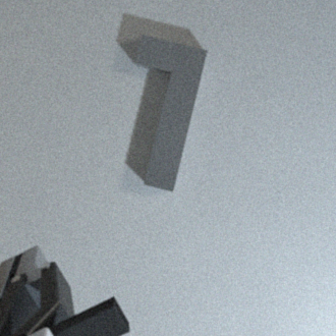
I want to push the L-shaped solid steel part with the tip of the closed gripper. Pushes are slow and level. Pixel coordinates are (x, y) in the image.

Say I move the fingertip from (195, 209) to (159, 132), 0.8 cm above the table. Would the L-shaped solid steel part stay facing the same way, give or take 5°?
No
